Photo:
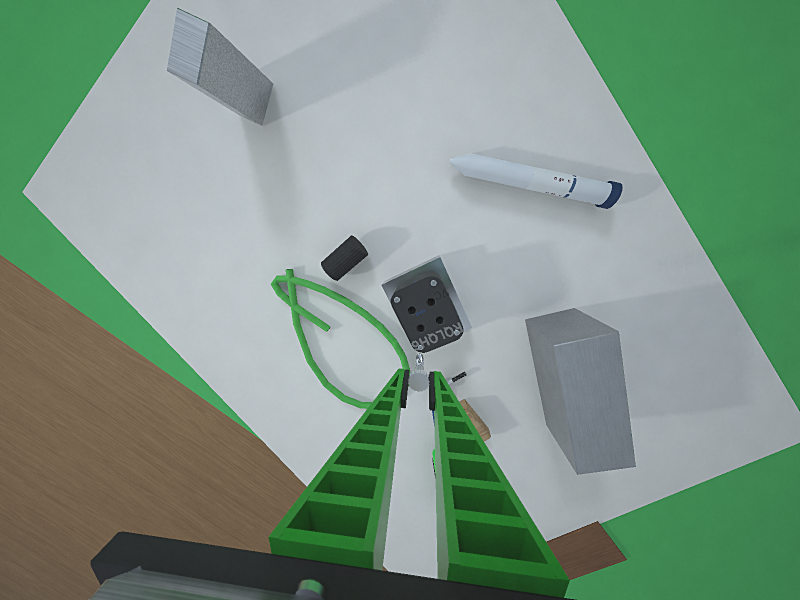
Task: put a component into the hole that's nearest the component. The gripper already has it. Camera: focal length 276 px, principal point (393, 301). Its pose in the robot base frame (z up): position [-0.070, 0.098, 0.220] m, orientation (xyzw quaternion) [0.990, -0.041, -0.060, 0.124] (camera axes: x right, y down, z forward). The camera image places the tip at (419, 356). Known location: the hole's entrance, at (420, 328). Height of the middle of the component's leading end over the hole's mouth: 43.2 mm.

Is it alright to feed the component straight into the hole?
Yes. It's lined up and straight, so slide it straight in.
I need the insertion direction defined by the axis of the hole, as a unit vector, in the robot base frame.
[0.00, 0.00, -1.00]
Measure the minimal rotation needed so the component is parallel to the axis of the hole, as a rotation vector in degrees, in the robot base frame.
[0, 0, 0]
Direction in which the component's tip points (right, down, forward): [0.11, -0.25, 0.96]
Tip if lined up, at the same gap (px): (419, 356)
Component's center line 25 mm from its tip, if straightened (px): (418, 381)
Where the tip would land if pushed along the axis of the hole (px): (420, 328)
